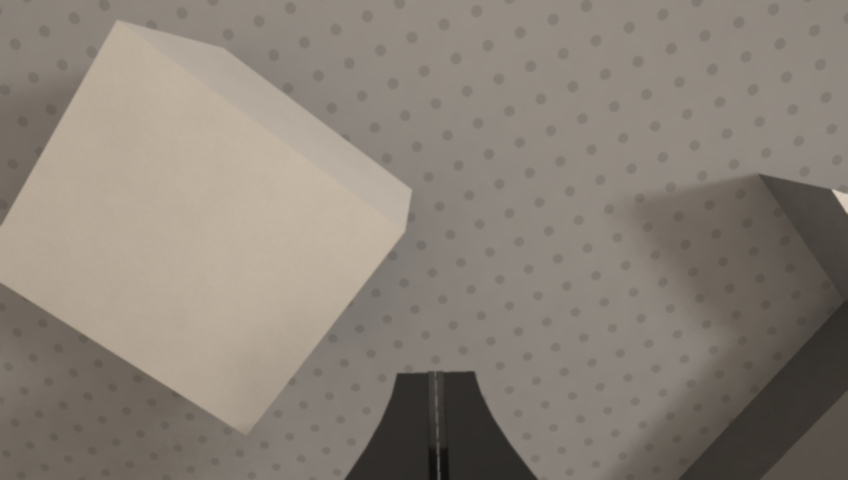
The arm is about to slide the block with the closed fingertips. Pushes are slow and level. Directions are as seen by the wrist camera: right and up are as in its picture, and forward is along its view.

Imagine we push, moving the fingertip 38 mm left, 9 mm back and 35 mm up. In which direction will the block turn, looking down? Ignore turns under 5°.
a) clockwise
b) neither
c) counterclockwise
c

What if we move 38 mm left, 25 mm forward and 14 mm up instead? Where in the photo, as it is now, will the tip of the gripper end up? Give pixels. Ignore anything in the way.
[299, 315]

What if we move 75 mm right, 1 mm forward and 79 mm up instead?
[752, 53]

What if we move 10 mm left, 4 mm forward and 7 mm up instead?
[392, 353]

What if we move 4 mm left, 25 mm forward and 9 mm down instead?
[419, 394]
